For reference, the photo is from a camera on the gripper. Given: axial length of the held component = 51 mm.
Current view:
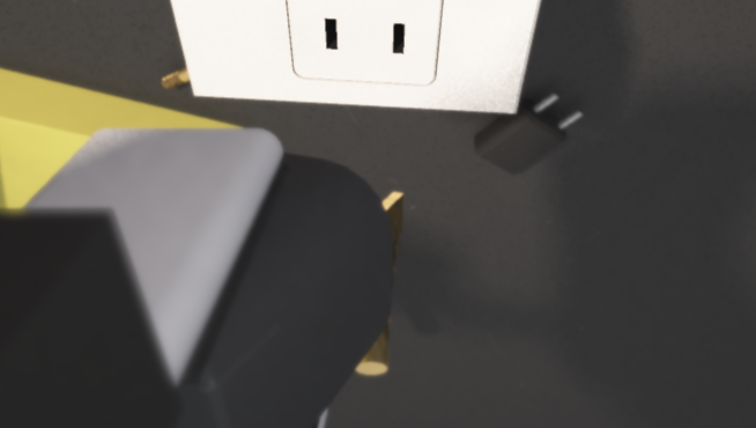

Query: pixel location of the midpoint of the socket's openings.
(365,36)
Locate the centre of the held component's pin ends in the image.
(359,204)
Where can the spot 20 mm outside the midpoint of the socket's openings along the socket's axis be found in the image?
(358,106)
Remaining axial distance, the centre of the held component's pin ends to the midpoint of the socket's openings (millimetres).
40.8 mm
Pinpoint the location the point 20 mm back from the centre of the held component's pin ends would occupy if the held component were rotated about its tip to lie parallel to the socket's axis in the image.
(349,320)
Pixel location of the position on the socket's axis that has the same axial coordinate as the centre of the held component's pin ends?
(348,199)
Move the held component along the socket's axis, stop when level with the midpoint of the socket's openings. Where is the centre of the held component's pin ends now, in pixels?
(373,42)
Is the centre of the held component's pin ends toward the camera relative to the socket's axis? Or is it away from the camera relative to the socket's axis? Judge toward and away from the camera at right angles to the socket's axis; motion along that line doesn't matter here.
Away
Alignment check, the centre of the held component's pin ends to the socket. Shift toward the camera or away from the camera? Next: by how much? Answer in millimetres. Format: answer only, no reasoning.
Toward, 1.0 mm
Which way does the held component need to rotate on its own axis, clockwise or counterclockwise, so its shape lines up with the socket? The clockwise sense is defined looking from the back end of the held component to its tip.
Clockwise
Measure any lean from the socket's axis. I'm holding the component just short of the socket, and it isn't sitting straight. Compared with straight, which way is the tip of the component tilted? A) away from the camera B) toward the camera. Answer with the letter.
A
